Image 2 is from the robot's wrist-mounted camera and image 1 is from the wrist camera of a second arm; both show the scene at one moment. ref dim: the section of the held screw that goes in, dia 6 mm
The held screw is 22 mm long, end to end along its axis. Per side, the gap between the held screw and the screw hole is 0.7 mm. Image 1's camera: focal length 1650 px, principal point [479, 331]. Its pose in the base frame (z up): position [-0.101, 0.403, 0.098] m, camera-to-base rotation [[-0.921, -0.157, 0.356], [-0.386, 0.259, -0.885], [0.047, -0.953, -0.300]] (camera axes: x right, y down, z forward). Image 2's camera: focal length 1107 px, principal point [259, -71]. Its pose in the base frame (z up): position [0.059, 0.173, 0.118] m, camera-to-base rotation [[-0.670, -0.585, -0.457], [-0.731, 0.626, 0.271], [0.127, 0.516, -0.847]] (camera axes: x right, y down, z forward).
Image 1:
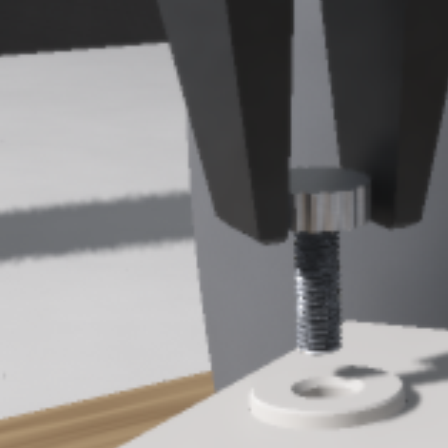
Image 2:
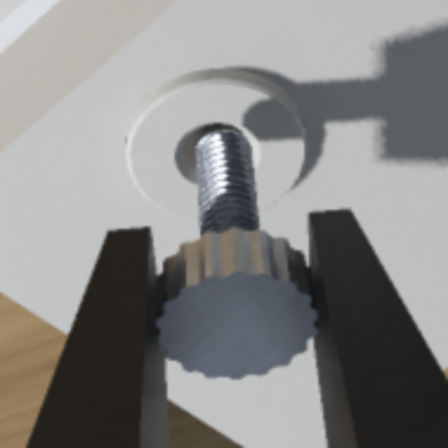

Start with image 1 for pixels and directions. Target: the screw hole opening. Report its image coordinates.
[327, 387]
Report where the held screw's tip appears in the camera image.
[319, 347]
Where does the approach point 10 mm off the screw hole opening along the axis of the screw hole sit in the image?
[324, 312]
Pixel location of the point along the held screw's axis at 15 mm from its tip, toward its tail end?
[316, 236]
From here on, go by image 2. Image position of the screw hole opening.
[217, 155]
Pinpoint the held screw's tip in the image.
[223, 149]
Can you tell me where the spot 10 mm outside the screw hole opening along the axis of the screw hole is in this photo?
[222, 219]
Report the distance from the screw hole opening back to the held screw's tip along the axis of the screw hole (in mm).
4.1
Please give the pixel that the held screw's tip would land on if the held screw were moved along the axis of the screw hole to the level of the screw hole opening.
[222, 125]
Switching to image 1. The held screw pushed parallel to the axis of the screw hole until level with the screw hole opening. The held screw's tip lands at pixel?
[320, 377]
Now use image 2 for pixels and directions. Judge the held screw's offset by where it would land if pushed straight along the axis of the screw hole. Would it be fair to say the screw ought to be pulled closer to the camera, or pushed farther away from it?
pushed
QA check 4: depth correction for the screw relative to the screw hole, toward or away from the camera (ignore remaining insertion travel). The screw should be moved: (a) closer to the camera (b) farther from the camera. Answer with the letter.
b
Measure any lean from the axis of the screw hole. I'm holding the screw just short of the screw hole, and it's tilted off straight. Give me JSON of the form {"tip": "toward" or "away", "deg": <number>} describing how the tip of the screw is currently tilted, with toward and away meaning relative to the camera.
{"tip": "toward", "deg": 4}
